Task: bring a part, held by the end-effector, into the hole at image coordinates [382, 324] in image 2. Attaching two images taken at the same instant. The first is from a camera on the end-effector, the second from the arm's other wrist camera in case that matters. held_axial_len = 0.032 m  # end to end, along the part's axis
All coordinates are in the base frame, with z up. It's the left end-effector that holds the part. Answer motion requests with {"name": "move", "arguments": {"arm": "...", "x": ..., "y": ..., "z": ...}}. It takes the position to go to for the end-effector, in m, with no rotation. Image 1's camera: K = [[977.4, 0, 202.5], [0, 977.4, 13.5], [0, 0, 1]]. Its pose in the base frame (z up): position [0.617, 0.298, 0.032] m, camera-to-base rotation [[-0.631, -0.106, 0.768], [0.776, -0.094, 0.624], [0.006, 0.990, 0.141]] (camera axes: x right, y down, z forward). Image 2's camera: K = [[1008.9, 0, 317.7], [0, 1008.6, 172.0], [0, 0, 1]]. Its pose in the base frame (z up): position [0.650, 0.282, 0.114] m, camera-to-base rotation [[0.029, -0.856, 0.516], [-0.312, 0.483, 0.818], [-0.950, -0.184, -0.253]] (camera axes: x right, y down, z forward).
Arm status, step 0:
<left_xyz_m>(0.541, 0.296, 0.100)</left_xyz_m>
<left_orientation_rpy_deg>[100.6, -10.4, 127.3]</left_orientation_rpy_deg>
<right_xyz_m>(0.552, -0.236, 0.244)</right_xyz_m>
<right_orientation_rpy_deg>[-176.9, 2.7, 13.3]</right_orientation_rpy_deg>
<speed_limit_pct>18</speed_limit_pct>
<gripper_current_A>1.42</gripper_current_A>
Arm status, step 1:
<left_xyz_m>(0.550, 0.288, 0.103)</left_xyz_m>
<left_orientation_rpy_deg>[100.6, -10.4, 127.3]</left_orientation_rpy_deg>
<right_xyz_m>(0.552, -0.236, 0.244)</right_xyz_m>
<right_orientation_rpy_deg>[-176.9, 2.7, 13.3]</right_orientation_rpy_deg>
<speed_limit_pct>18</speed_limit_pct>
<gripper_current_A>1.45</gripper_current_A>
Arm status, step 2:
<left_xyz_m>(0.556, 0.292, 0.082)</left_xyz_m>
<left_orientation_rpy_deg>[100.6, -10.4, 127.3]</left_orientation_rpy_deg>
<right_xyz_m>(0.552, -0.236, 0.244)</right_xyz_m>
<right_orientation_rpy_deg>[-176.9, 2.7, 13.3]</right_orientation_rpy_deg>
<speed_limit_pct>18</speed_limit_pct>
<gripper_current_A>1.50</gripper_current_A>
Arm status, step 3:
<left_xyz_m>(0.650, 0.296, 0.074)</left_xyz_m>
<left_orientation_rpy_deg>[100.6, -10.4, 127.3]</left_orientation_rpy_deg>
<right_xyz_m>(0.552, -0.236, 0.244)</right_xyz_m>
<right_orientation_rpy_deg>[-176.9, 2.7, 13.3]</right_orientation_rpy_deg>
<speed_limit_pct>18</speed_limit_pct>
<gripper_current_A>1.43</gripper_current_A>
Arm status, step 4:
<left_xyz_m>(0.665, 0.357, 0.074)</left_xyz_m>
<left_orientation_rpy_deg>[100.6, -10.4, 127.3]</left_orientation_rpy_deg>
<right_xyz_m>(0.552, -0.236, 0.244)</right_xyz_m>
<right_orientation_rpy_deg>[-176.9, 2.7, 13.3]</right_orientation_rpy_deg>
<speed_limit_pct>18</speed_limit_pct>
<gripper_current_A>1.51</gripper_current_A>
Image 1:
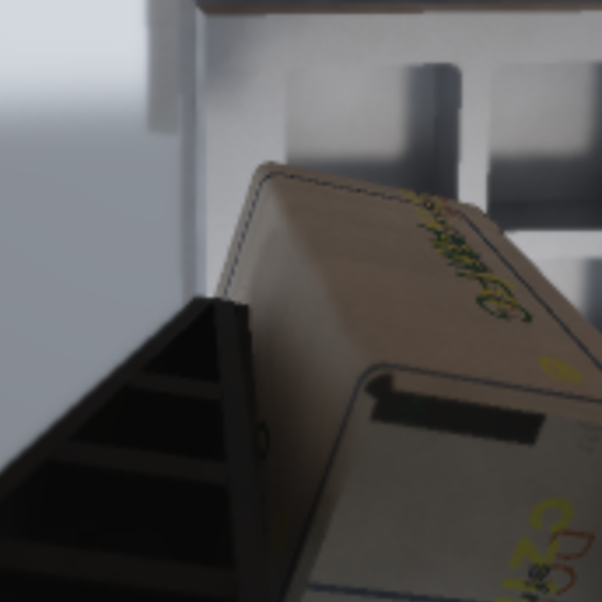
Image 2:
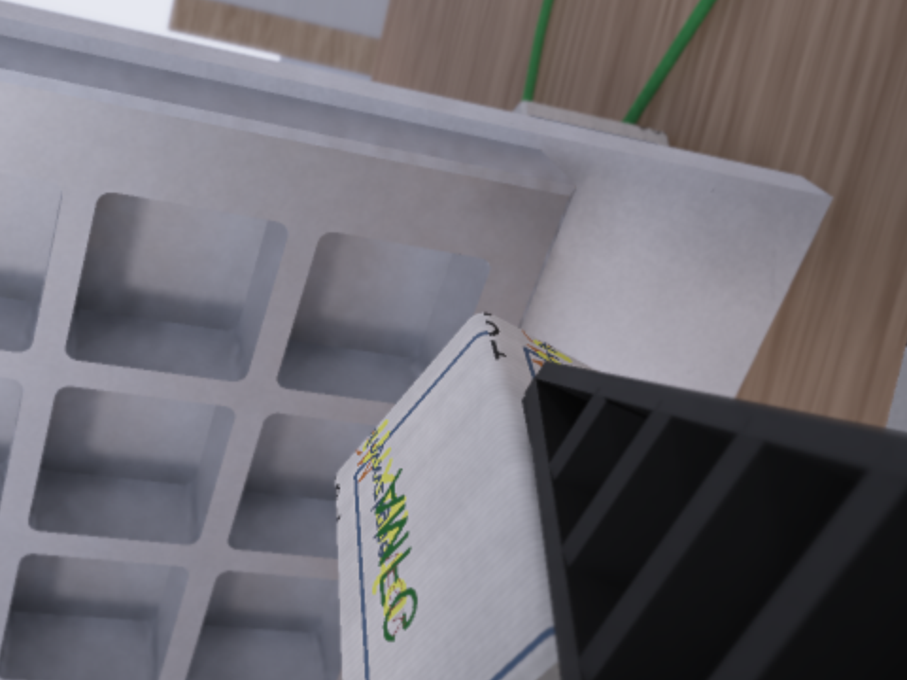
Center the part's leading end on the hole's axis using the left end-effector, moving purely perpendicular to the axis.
{"name": "move", "arguments": {"arm": "left", "x": 0.658, "y": 0.367, "z": 0.072}}
